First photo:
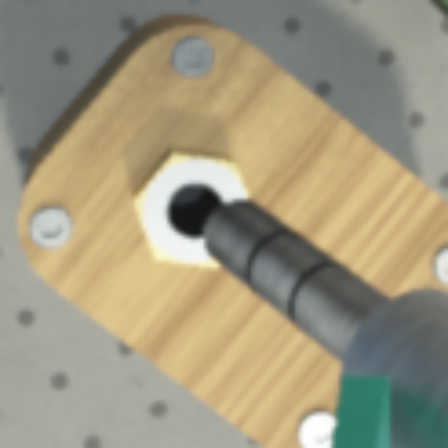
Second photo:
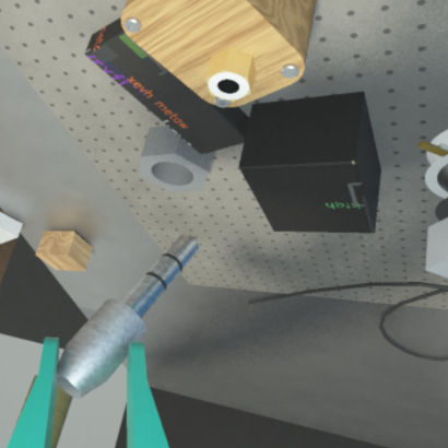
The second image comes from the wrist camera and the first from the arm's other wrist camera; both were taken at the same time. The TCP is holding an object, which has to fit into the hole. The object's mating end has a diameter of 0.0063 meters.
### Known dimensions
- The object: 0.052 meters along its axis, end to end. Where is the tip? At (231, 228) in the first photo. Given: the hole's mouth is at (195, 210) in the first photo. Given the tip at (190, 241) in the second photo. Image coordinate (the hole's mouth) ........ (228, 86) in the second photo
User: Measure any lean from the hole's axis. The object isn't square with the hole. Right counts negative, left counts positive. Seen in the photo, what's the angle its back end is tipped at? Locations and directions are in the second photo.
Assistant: 21.4°

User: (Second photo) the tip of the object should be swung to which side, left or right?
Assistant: left

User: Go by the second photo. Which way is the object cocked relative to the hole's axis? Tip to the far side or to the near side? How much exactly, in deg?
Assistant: far side, 14.4°

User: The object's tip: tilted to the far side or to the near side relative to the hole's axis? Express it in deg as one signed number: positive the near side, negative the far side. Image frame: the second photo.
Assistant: -14.4

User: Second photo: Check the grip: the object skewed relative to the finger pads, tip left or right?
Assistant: right

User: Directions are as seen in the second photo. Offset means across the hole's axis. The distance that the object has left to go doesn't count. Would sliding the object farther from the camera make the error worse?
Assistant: Yes

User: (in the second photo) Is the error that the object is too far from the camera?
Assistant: Yes
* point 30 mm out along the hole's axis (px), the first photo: (215, 253)
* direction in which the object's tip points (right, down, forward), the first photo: [-0.56, -0.25, 0.79]
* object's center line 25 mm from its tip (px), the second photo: (136, 304)
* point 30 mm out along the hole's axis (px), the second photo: (207, 171)
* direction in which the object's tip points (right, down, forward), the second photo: [0.62, -0.61, 0.49]
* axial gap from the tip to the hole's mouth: 49.1 mm
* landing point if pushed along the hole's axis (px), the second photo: (225, 97)
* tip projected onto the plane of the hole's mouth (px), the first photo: (194, 164)

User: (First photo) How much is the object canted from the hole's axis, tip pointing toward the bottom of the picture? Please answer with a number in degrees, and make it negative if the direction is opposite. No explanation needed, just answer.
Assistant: -12.8

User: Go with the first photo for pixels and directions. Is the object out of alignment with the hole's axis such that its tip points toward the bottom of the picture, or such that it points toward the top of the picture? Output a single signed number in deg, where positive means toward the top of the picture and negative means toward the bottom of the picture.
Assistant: 12.8

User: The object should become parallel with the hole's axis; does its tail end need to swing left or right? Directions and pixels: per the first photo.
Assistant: left

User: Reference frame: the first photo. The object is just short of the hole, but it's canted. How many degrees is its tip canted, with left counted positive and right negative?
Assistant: +21.8°
